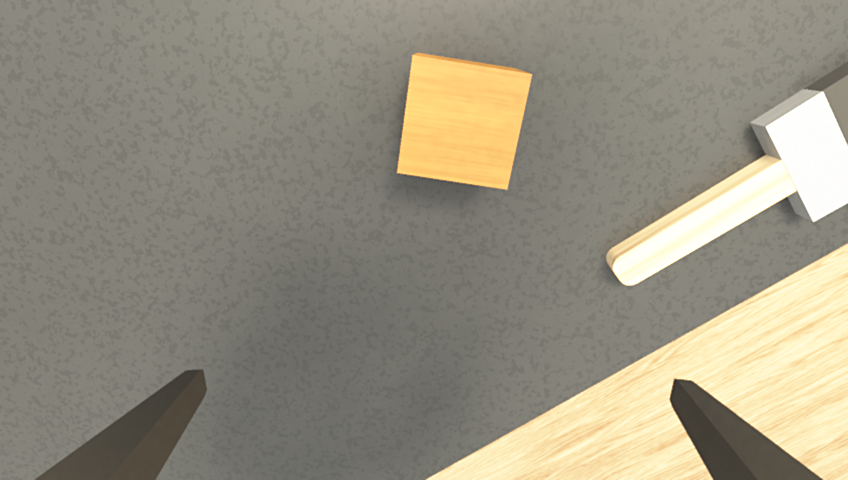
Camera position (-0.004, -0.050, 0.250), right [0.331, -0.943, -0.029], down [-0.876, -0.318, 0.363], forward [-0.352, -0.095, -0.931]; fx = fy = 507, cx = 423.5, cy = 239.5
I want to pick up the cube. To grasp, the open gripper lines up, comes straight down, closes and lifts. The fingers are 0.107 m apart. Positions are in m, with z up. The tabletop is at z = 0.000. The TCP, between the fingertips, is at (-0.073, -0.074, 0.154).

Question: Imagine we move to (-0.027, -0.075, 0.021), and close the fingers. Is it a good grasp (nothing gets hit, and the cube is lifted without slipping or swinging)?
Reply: Yes.

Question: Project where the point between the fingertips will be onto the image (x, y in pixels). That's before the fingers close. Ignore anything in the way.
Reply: (475, 116)

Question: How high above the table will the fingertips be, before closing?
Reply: 0.021 m
